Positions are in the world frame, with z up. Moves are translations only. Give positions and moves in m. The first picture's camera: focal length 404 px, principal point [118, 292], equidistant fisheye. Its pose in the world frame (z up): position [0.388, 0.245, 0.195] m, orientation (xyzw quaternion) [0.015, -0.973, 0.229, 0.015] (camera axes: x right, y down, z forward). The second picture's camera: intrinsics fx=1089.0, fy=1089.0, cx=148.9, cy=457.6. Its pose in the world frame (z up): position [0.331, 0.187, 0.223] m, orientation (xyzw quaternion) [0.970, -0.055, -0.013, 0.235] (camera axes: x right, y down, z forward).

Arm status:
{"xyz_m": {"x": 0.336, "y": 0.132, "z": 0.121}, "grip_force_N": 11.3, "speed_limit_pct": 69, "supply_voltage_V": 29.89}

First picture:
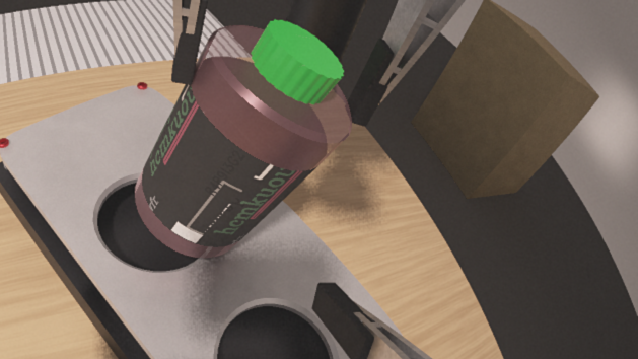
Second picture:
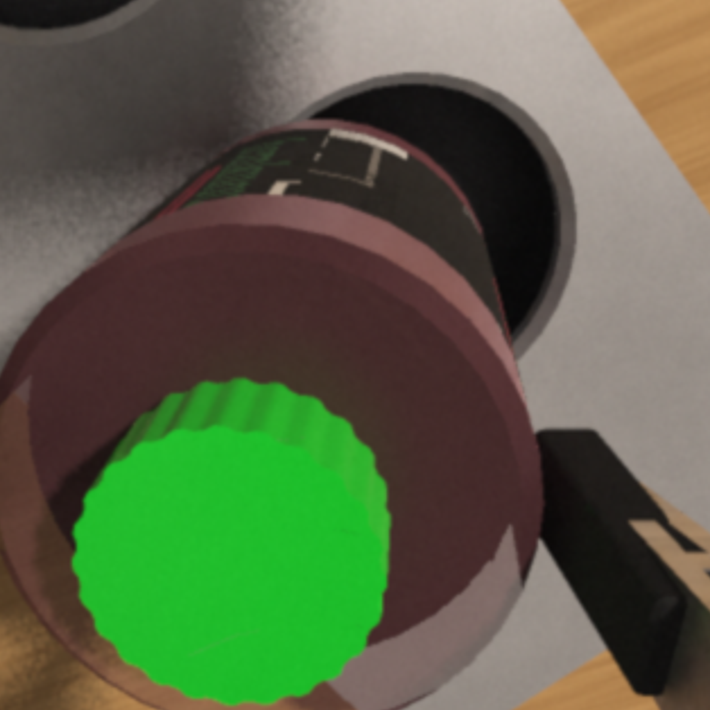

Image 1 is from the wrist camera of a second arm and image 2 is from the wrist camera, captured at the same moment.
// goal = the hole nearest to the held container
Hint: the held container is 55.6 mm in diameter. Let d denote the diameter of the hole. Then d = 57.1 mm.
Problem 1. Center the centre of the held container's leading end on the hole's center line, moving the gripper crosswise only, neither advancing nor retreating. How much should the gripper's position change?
{"x": 0.015, "y": 0.002, "z": 0.000}

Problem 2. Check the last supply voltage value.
29.89 V

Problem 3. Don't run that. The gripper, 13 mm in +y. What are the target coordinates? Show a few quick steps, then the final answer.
Now at {"x": 0.336, "y": 0.132, "z": 0.121}
Move by {"x": 0.000, "y": 0.013, "z": 0.000}
x: 0.336 + 0.000 = 0.336
y: 0.132 + 0.013 = 0.145
z: 0.121 + 0.000 = 0.121
Answer: {"x": 0.336, "y": 0.145, "z": 0.121}
